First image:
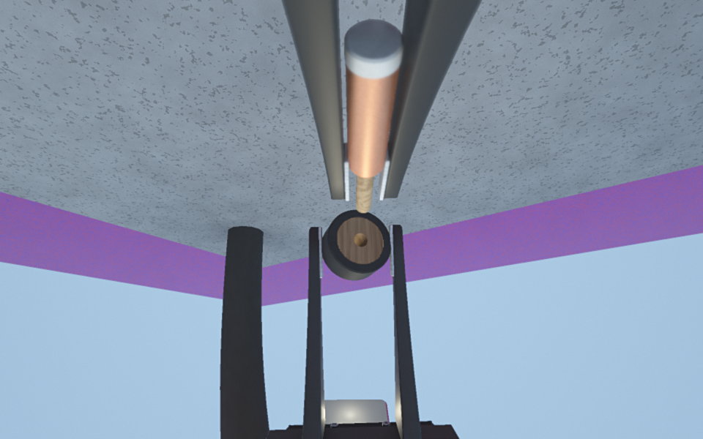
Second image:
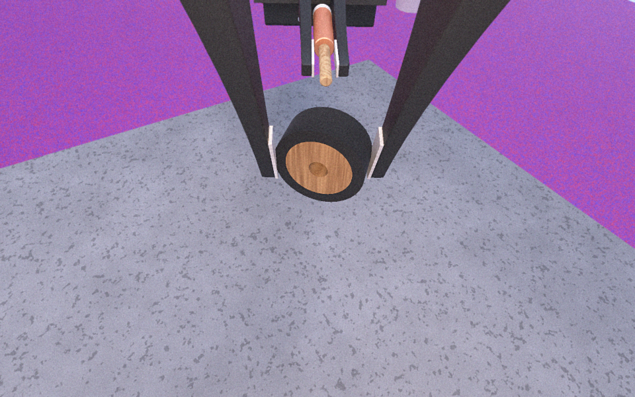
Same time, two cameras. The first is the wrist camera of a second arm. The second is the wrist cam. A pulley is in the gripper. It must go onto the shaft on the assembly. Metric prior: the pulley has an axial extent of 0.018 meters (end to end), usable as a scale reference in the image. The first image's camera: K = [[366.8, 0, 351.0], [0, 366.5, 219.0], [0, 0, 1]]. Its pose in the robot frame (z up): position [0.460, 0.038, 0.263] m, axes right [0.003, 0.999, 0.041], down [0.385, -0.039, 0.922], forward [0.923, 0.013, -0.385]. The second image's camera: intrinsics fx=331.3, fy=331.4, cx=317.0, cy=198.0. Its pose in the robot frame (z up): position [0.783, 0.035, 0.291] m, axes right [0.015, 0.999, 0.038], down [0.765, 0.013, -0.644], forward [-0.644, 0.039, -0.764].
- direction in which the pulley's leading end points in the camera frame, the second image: [0.29, -0.72, 0.63]

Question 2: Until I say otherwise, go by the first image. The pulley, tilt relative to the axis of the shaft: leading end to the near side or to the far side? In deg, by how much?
far side, 2.5°
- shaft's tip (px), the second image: (326, 81)
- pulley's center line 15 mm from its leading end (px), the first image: (353, 248)
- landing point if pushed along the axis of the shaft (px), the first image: (362, 203)
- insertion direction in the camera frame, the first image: [0.00, -0.38, -0.92]

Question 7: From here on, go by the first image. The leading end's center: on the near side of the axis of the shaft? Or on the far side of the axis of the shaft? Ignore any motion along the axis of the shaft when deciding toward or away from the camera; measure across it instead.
far side

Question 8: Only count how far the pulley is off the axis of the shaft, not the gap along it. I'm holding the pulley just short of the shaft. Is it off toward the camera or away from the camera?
It's off away from the camera.
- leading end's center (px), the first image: (360, 240)
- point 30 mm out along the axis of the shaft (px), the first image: (361, 230)
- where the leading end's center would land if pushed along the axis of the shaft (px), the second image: (325, 84)
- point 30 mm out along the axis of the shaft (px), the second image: (327, 114)
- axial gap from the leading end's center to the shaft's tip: 50.6 mm

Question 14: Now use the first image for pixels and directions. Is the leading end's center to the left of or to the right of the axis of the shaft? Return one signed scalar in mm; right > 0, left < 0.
-0.2
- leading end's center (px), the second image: (329, 144)
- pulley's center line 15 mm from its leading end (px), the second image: (319, 165)
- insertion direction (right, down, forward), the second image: [-0.01, -0.77, 0.64]
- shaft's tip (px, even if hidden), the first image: (363, 206)

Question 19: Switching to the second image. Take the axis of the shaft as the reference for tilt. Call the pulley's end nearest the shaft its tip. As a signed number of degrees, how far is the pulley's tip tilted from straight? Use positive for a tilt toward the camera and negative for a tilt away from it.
-2.5°

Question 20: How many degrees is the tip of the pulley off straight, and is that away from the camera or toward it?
2.5°, away from the camera
